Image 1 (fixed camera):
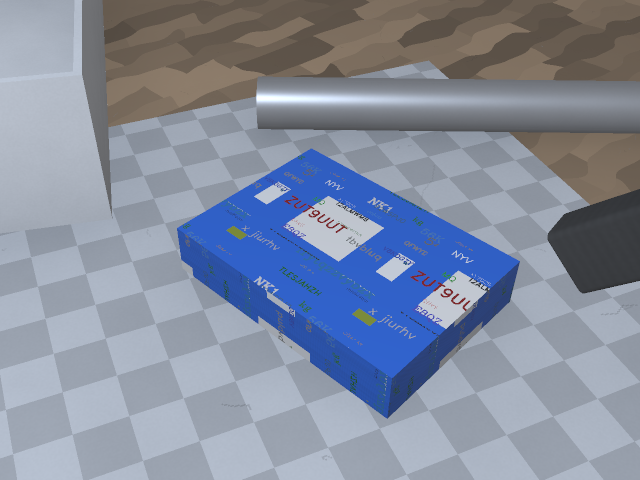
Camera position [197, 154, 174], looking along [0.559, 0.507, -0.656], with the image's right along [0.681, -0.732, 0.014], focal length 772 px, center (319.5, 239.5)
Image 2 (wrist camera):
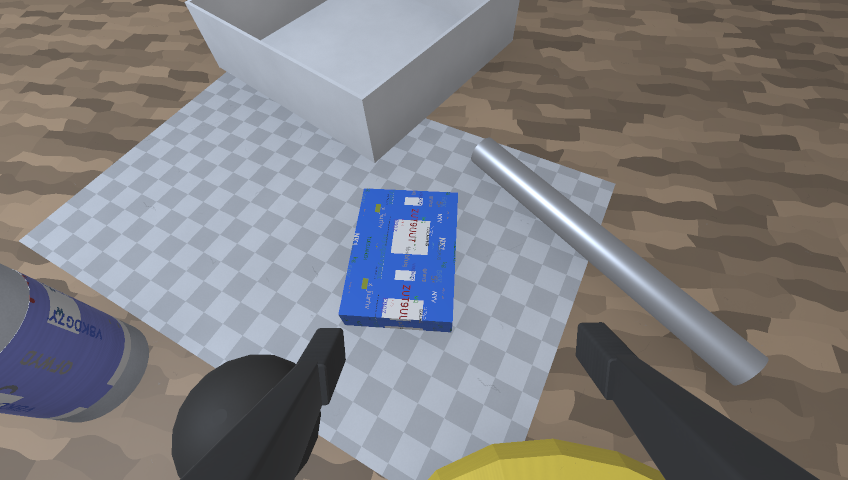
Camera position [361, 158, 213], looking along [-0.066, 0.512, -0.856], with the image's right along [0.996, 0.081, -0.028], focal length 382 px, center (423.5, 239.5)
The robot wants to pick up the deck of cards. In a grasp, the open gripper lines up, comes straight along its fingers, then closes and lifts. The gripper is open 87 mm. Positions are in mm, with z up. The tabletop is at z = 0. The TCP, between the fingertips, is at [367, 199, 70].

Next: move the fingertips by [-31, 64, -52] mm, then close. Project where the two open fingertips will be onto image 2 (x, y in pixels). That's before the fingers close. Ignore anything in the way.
[331, 257] and [480, 253]

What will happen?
It's held firmly, and lifts cleanly.

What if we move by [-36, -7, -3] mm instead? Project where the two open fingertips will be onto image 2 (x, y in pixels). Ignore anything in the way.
[250, 359] and [478, 354]

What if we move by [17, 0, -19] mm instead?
[395, 360] and [604, 356]

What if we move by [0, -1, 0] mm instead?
[344, 347] and [576, 342]

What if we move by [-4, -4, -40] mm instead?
[353, 376] and [541, 373]
